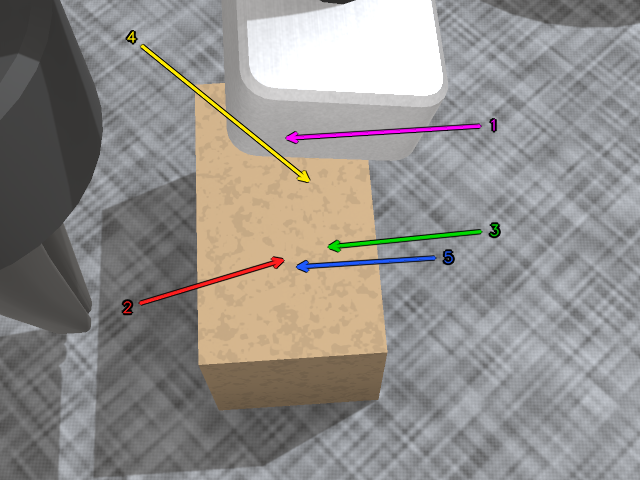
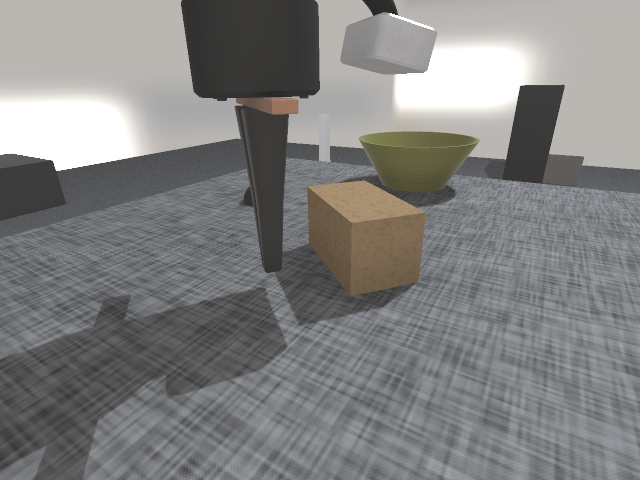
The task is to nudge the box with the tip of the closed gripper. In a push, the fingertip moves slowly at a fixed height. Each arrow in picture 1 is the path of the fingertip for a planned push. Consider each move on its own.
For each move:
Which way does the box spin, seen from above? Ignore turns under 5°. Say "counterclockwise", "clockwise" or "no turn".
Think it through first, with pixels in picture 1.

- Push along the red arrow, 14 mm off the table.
Center of mass: (288, 245)
Path: (140, 303) to (281, 260)
The line of the push goes through the center of mass.
That leaves almost no lever to turn it.
Answer: no turn

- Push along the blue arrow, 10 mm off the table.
Center of mass: (288, 245)
Path: (434, 258) to (298, 266)
Looking along the push, its line passes 1 mm left of the center of mass.
That leaves almost no lever to turn it.
Answer: no turn

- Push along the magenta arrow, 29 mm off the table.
Center of mass: (288, 245)
Path: (479, 126) to (288, 138)
Looking along the push, its line passes 39 mm right of the center of mass.
Pushing on the right turns it counterclockwise.
Answer: counterclockwise
